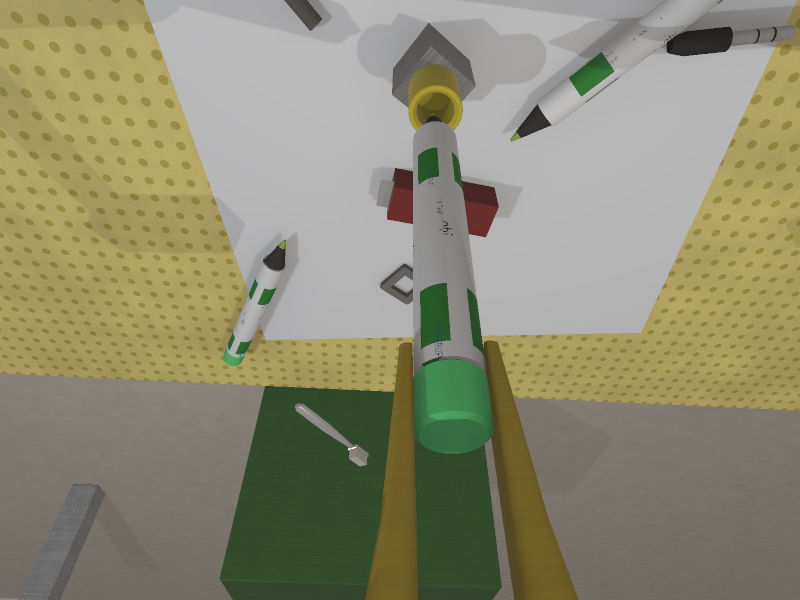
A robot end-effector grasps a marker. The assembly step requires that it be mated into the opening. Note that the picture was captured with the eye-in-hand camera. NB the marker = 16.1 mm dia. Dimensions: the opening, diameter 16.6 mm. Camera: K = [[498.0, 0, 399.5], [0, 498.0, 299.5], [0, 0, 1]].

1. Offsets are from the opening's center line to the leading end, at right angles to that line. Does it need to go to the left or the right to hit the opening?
right
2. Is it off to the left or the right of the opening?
left
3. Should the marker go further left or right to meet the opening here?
right
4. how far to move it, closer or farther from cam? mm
farther, 7.2 mm
